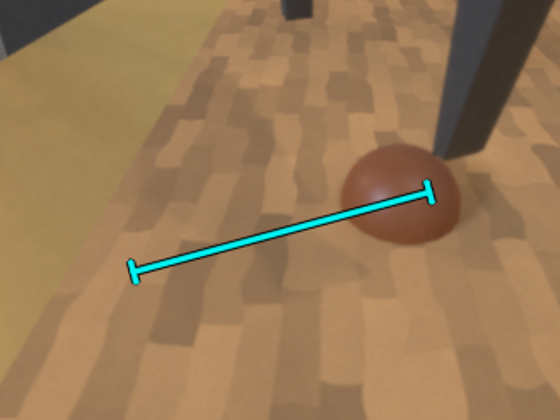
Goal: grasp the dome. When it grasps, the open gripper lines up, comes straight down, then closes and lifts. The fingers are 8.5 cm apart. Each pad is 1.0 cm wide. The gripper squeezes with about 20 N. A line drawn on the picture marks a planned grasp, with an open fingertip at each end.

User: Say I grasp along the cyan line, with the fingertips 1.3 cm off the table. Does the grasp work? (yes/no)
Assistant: no
